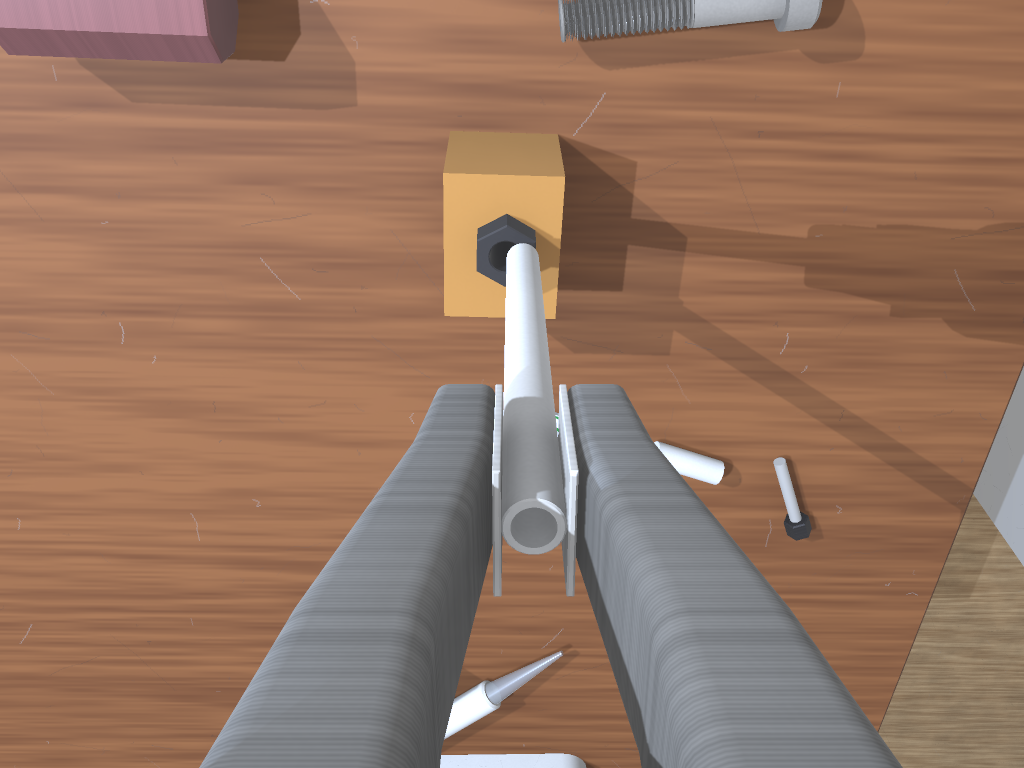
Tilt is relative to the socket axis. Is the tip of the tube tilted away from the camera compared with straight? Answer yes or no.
yes

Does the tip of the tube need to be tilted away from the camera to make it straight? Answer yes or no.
no

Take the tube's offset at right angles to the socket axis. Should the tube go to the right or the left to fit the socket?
It should go to the left.
